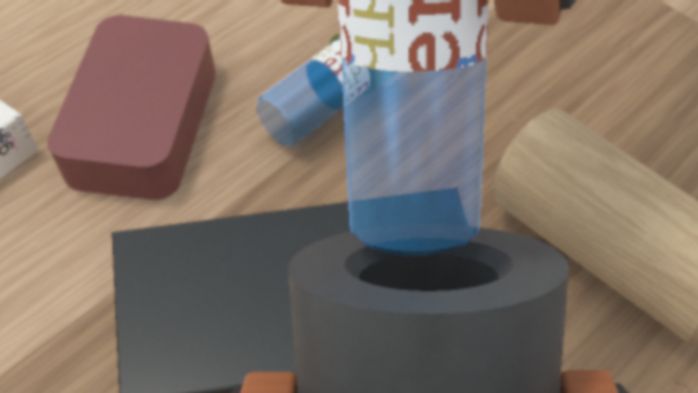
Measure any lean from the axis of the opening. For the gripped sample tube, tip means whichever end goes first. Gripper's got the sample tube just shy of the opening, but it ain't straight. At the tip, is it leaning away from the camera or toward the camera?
Away

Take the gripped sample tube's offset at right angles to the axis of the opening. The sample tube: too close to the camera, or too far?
Too far

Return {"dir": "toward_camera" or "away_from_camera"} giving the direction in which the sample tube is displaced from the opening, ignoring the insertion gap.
{"dir": "away_from_camera"}

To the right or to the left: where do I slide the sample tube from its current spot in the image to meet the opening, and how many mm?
To the right, 1.8 mm
